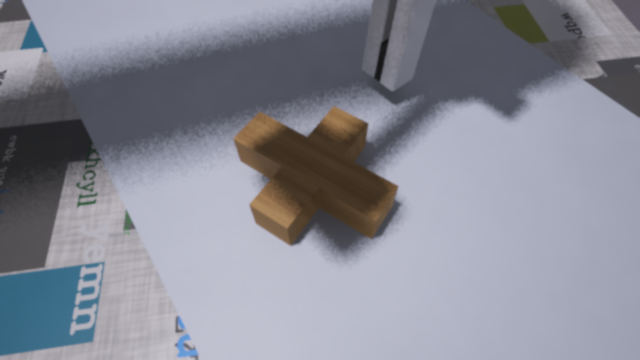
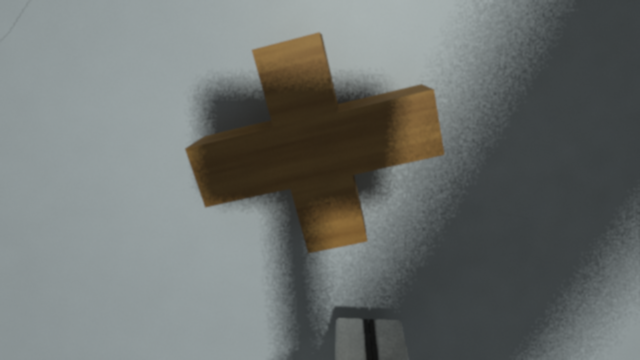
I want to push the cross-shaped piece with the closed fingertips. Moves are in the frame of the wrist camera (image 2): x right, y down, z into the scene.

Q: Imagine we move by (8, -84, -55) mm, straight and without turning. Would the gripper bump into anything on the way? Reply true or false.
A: false

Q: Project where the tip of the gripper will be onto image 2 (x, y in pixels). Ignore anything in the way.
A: (427, 64)

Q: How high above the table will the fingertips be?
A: 39 mm
